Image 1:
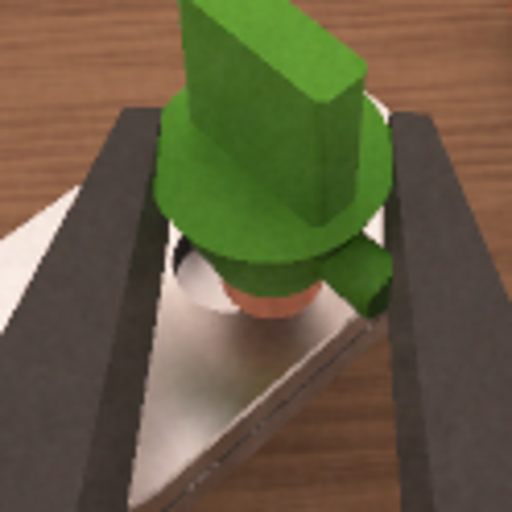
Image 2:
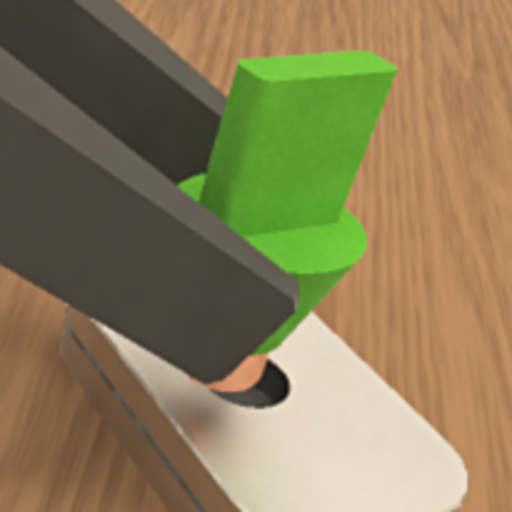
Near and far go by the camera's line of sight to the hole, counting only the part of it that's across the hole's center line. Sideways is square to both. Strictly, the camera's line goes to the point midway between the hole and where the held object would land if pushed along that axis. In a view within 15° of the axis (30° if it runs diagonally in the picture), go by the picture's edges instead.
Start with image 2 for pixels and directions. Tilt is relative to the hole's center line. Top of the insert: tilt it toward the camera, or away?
Toward

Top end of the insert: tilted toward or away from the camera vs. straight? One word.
away

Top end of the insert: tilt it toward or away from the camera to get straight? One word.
toward

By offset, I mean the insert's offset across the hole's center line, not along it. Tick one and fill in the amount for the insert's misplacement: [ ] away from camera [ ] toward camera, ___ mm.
Toward camera, 5.1 mm

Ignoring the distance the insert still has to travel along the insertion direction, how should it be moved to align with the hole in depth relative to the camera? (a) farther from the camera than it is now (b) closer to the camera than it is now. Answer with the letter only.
a

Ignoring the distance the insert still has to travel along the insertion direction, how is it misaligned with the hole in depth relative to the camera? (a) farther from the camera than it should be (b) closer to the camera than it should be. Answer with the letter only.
b

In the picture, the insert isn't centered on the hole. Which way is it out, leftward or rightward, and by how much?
Leftward, 4.1 mm

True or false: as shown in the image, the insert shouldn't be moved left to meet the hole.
True
